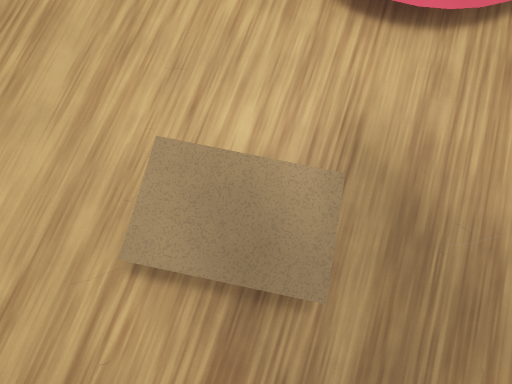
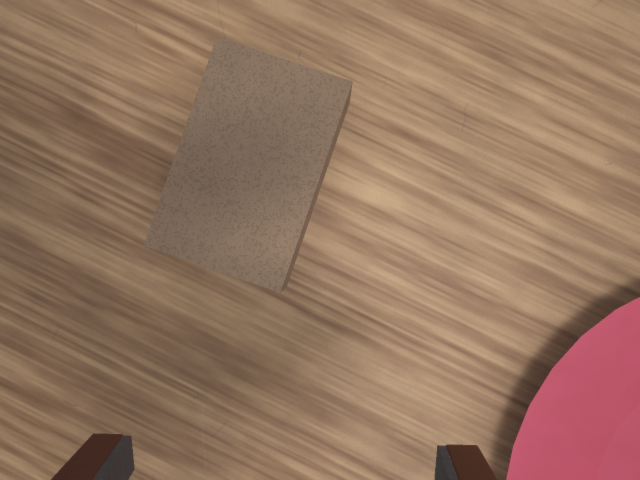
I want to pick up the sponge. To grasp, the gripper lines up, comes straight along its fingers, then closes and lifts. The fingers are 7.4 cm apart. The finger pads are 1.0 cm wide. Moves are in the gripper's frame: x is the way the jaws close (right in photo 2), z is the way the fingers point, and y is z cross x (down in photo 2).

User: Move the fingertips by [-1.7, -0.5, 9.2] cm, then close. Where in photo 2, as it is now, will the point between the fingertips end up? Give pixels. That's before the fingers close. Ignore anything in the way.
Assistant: [268, 299]

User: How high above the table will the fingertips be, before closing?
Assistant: 3.4 cm

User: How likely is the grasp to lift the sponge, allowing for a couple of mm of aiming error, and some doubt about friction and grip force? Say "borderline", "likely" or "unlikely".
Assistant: unlikely

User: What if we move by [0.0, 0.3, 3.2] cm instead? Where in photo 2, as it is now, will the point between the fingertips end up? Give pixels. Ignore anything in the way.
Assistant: [294, 393]

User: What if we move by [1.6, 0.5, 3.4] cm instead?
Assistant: [344, 396]

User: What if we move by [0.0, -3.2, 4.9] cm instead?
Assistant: [298, 272]

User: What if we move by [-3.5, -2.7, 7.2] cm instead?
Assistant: [214, 263]

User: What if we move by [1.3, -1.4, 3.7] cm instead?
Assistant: [335, 336]

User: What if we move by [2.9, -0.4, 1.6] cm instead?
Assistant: [395, 407]
